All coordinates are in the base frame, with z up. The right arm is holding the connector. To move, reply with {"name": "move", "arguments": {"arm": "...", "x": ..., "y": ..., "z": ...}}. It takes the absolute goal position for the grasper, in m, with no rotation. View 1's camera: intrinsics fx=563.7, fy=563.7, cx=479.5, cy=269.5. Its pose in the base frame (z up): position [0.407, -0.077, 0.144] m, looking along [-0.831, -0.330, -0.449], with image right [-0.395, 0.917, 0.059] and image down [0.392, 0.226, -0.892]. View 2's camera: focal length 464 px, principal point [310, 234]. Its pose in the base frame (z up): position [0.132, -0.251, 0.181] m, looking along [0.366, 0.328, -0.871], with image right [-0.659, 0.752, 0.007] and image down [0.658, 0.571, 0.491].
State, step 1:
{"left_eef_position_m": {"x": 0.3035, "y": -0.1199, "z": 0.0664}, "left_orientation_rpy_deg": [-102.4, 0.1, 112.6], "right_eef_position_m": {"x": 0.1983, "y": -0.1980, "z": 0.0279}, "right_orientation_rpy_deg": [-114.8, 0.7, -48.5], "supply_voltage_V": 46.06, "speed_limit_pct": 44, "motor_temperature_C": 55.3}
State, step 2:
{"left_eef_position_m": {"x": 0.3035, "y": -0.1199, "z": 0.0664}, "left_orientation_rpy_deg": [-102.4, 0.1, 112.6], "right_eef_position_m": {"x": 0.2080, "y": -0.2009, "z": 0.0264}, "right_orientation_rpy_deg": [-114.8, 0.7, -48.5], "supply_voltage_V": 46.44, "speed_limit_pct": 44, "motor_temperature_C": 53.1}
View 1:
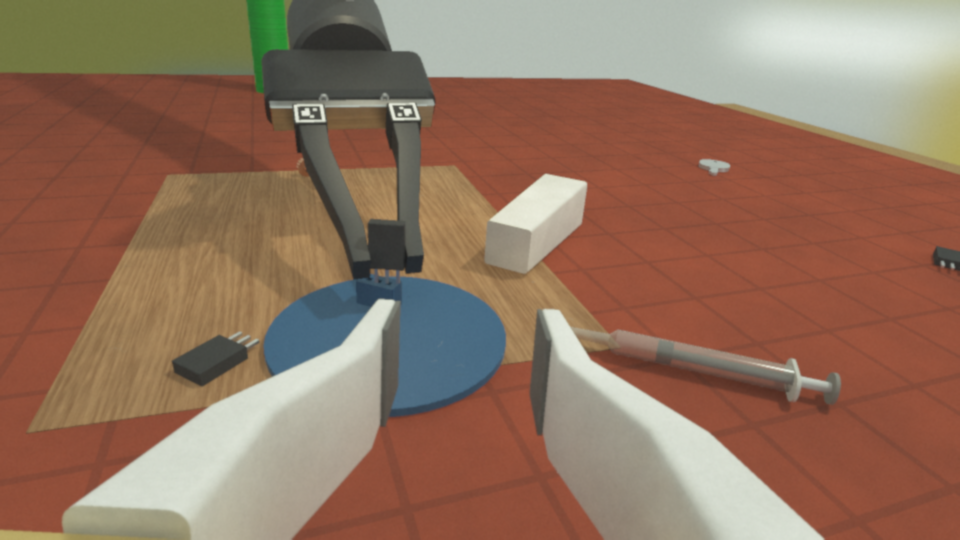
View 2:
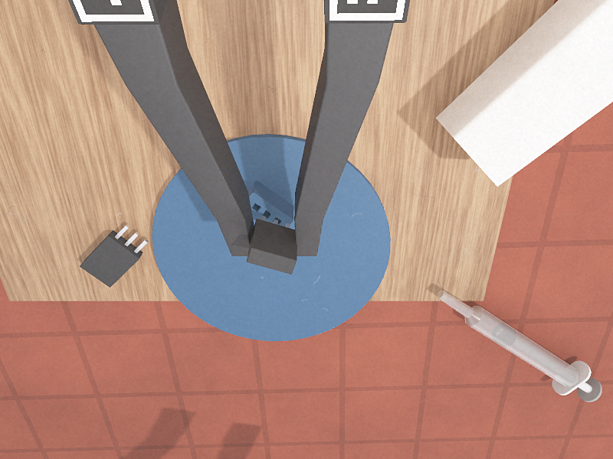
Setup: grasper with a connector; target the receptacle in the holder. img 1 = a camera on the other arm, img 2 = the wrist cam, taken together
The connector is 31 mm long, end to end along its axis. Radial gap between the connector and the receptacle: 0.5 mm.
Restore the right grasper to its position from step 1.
{"name": "move", "arguments": {"arm": "right", "x": 0.1983, "y": -0.1980, "z": 0.0279}}
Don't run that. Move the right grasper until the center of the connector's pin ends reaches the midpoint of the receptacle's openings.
{"name": "move", "arguments": {"arm": "right", "x": 0.2082, "y": -0.2054, "z": 0.0262}}
